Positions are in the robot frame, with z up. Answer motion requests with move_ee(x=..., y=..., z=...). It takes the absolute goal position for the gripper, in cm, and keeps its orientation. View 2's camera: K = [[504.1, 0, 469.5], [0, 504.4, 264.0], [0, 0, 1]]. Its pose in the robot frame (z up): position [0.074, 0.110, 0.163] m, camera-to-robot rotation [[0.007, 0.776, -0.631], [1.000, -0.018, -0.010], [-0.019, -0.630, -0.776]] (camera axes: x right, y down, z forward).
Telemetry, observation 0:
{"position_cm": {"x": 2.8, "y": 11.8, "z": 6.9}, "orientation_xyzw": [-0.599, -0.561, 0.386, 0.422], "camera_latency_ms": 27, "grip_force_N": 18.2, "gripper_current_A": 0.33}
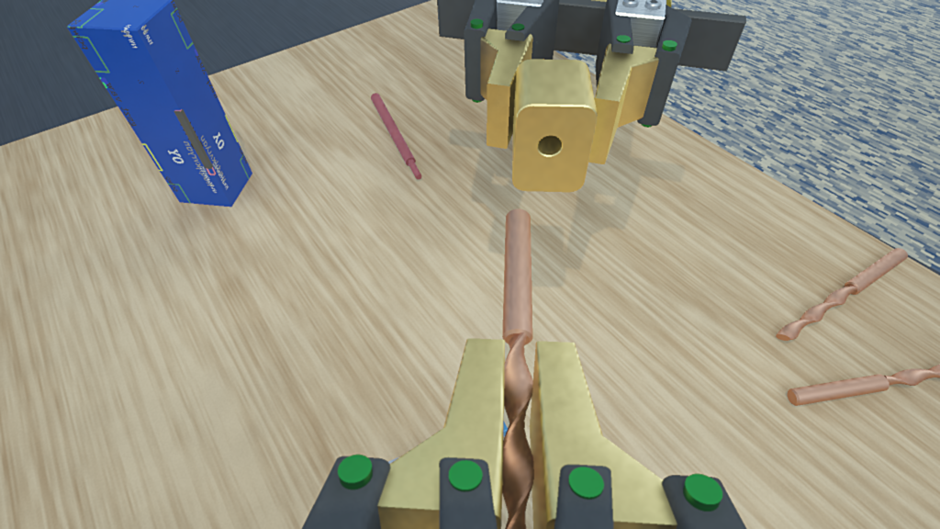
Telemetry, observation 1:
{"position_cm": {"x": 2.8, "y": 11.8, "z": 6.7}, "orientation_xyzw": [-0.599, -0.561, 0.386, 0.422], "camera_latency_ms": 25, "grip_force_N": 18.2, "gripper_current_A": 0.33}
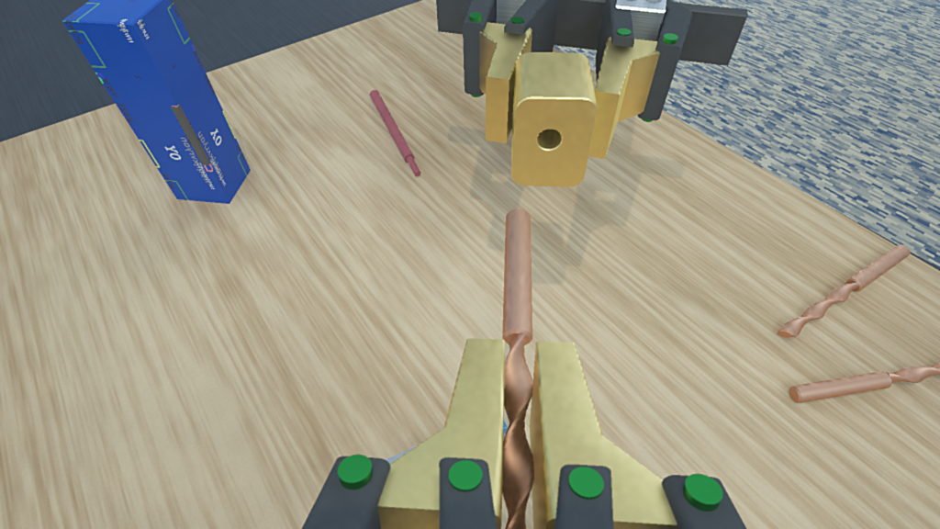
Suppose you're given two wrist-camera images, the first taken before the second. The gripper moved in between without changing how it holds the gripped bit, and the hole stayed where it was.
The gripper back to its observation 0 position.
move_ee(x=2.8, y=11.8, z=6.9)
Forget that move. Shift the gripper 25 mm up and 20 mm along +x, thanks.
move_ee(x=4.8, y=11.8, z=9.2)
